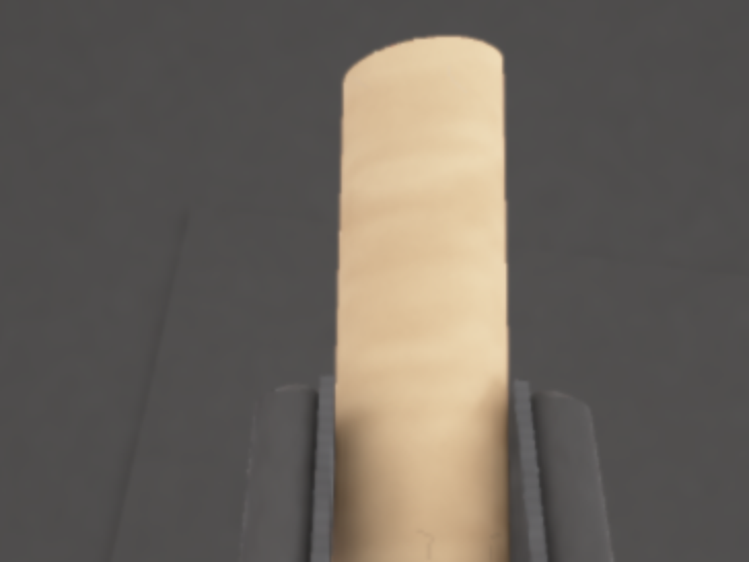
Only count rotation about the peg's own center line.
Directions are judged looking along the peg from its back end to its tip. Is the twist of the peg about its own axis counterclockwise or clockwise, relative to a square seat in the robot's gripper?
Counterclockwise
